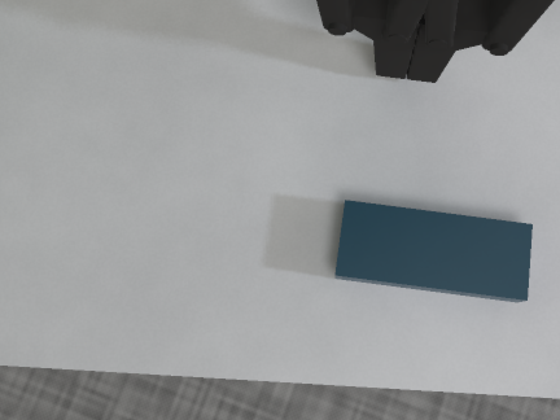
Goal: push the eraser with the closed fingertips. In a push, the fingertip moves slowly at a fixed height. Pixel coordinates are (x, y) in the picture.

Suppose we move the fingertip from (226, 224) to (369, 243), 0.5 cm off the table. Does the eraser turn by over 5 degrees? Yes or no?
No

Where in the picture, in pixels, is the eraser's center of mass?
(432, 251)

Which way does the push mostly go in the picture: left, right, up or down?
right
